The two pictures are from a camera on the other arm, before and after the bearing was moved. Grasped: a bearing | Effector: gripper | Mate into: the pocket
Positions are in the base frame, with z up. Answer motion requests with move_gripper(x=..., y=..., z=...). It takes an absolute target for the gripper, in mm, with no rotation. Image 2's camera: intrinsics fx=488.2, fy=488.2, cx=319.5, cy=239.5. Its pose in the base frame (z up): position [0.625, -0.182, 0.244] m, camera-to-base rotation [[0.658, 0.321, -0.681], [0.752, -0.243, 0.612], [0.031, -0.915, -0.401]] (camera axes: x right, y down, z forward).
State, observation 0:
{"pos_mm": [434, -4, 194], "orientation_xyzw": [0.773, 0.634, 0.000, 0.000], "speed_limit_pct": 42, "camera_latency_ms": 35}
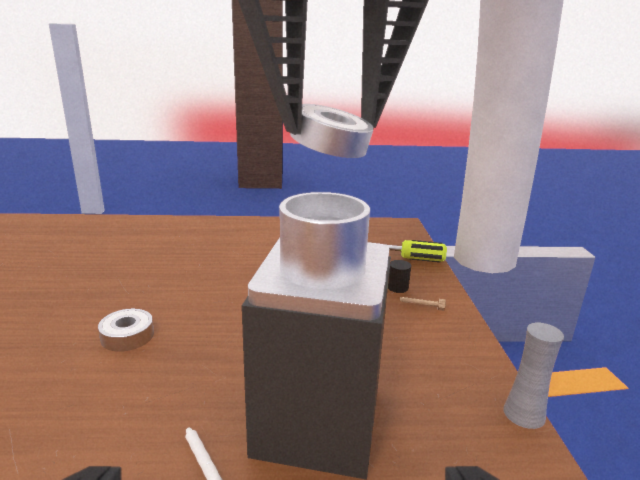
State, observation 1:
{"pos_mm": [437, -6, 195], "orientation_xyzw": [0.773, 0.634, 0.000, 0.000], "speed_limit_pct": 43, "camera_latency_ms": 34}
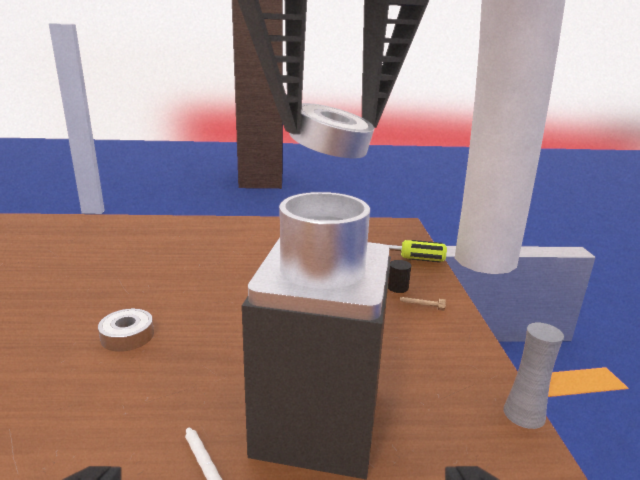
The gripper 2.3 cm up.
move_gripper(x=437, y=-6, z=218)

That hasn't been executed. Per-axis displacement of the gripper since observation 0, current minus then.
[3, -2, 1]

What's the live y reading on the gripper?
-6
